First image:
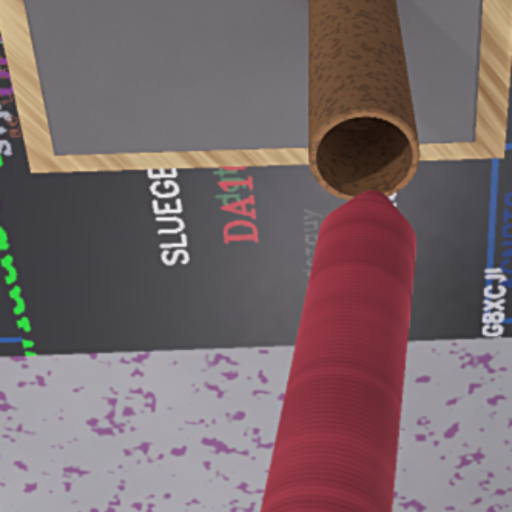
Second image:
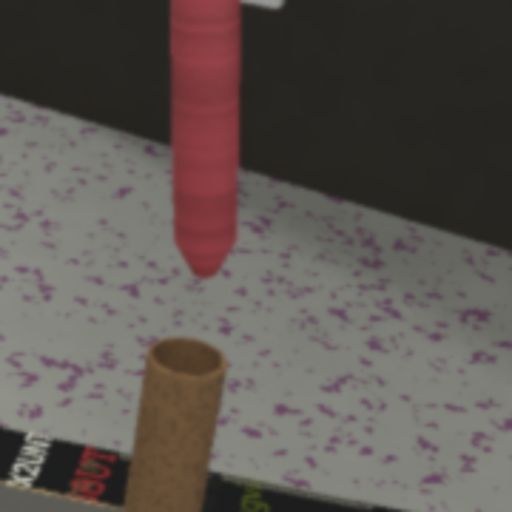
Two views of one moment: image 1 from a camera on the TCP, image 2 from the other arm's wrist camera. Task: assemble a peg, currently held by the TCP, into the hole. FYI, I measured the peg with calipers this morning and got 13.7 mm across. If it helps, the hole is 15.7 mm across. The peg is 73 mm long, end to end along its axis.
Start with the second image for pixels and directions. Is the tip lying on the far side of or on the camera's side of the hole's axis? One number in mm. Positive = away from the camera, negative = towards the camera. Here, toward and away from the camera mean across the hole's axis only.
4.2
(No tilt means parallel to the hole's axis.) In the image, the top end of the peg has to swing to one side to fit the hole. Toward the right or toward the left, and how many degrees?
Toward the right, 8°
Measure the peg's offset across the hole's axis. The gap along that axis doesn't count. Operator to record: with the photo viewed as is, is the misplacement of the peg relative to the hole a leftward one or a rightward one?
Rightward
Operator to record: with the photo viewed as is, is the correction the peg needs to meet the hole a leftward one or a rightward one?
Leftward
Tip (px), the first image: (372, 205)
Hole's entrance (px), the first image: (364, 157)
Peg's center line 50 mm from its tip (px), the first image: (329, 490)
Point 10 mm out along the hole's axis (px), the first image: (367, 193)
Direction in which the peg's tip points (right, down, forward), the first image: [0.14, -0.56, 0.81]
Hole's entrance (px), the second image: (187, 356)
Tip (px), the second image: (204, 272)
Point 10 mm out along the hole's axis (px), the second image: (193, 317)
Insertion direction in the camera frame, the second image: [-0.12, 0.81, 0.58]
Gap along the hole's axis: 18.9 mm
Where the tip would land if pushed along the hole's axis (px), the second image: (192, 348)
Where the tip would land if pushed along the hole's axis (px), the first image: (366, 135)
